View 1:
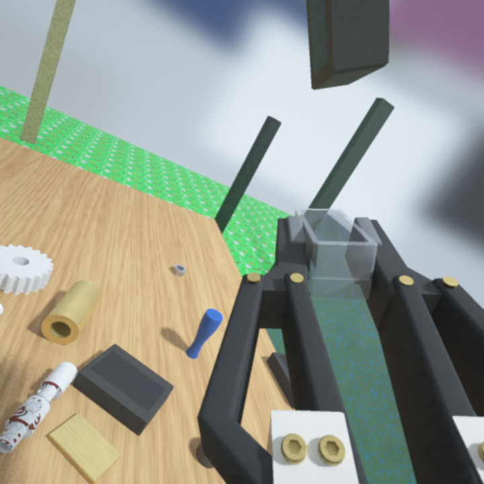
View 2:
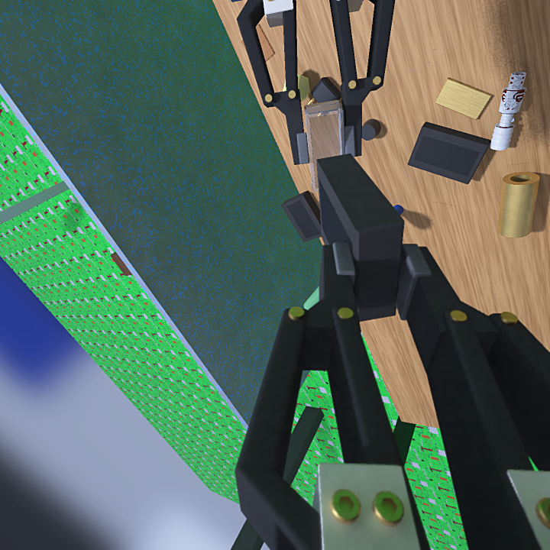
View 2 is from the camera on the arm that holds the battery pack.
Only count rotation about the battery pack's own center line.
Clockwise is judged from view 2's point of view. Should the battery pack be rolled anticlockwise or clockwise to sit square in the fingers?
clockwise
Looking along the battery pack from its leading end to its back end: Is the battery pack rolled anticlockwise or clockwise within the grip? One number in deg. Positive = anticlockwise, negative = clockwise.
-7.7
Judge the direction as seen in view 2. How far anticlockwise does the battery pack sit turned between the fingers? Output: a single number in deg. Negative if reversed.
+7.7
